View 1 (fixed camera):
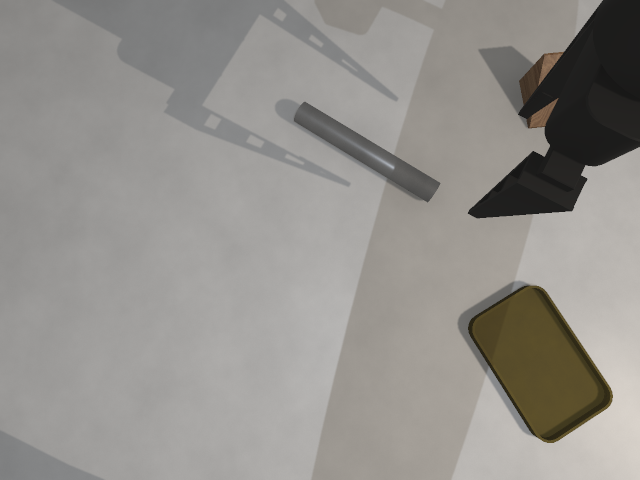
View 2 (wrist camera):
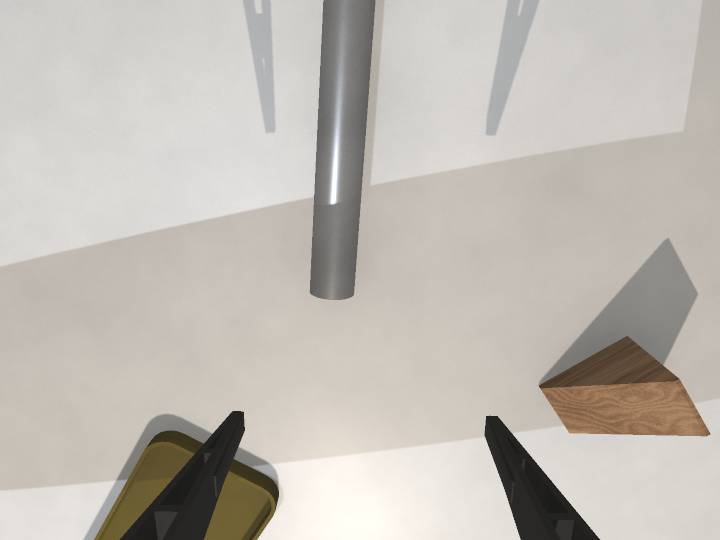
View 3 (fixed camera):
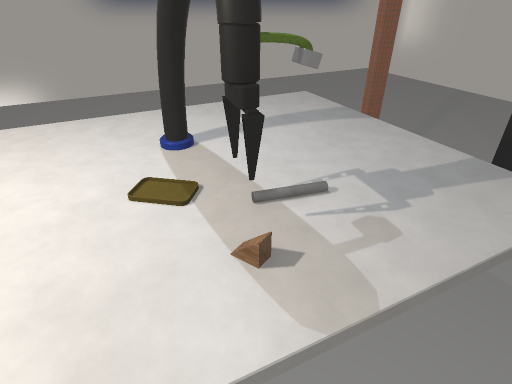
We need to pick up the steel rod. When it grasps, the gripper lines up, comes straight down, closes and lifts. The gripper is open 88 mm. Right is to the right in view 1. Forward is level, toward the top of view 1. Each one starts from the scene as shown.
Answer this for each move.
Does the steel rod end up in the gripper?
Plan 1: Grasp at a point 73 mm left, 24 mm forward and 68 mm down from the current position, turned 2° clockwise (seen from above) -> No.
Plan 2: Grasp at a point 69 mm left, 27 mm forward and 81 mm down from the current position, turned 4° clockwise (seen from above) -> Yes.
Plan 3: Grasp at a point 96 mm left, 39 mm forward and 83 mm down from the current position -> Yes.
